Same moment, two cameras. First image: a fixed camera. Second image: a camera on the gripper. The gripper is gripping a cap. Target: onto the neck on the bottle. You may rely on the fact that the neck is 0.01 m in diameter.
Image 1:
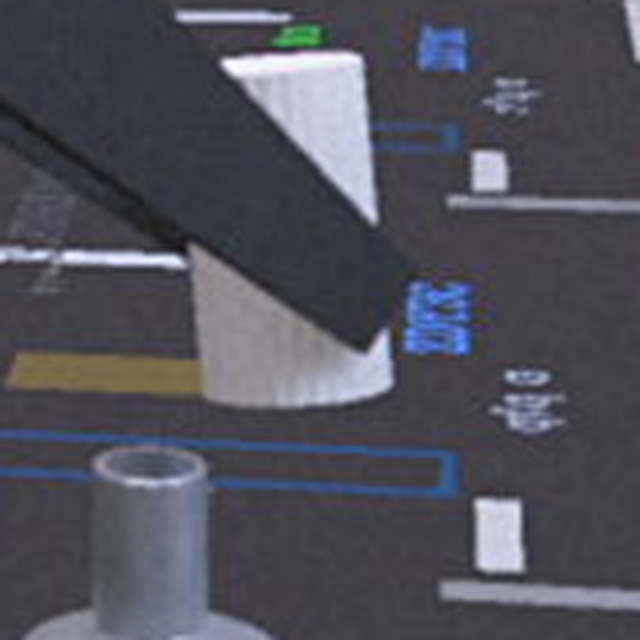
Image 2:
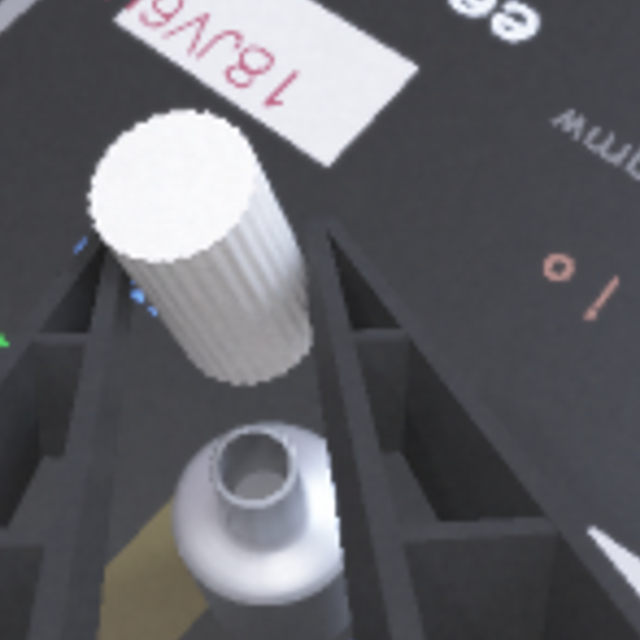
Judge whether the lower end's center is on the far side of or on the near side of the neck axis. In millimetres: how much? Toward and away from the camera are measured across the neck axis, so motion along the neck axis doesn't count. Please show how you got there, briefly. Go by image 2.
Image 2: lower end at x=250, y=317, neck at x=253, y=466
Image 1: lower end at x=296, y=389, neck at x=149, y=464
Let g be the gap along the axis, d the offset away from image 2's camera, and s the offset to the right in image 2
s ≈ 3.6 mm
In image 2 it looks 16.5 mm out along the axis: 0.33 g + 0.94 d - 0.03 s = 16.5
In image 1 it looks 7.1 mm out along the axis: 0.94 g + 0.25 d - 0.22 s = 7.1
Solving: g = 4.1 mm, d = 16.2 mm
Answer: far side, 16.2 mm
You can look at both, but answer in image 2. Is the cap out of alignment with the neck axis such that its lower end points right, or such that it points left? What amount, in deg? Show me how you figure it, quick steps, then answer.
Lower end at x=250, y=317
30 mm back along its center line: x=171, y=184
If it were straight, that would be at x=223, y=184
The difference has a component of 50.2 px left
At about 10.43 px/mm, that's 50.2 / 10.43 = 4.8 mm
Its top leans asin(4.8 / 30) = 9° that way, so its lower end points right
Answer: right, 9 degrees
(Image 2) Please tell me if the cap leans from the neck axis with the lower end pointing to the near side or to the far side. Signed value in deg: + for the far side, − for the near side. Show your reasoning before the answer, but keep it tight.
Lower end at x=250, y=317
30 mm back along its center line: x=171, y=184
If it were straight, that would be at x=223, y=184
The difference has a component of 14.2 px to the far side
At about 8.95 px/mm, that's 14.2 / 8.95 = 1.6 mm
Its top leans asin(1.6 / 30) = 3° that way, so its lower end points to the near side
Answer: -3
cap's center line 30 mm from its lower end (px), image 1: x=266, y=66
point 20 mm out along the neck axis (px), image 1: x=148, y=251
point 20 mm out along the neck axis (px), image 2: x=236, y=402
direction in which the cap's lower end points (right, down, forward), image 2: [0.24, 0.58, 0.78]
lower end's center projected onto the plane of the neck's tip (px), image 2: x=253, y=332
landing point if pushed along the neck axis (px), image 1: x=296, y=431
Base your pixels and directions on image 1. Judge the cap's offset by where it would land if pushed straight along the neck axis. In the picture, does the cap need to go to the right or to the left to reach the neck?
It needs to go to the left.
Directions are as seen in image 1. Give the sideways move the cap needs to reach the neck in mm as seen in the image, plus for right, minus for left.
-13.2 mm
